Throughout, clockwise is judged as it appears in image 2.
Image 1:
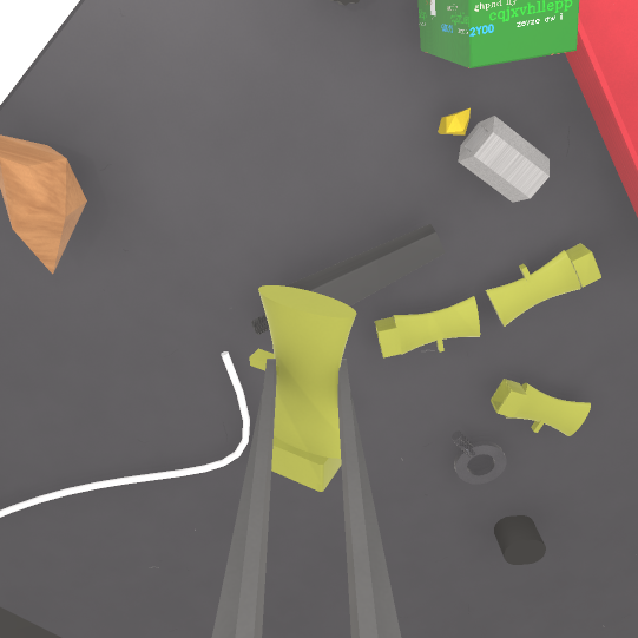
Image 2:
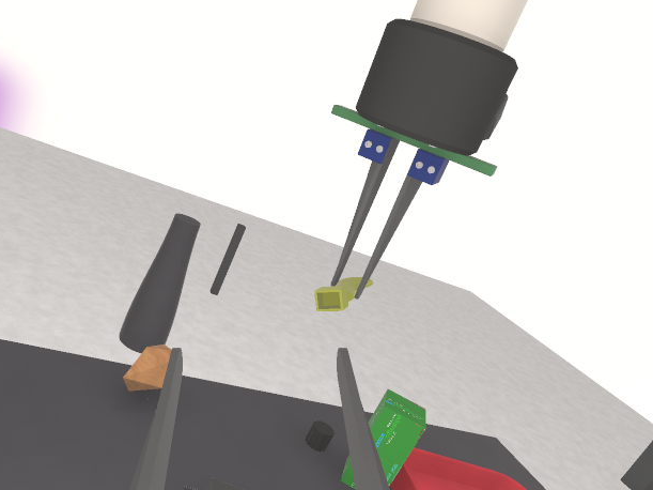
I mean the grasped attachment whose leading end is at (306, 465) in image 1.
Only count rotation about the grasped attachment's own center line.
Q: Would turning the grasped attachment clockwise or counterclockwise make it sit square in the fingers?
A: clockwise

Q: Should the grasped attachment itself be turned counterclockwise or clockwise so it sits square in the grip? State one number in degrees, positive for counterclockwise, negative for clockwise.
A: -29.4
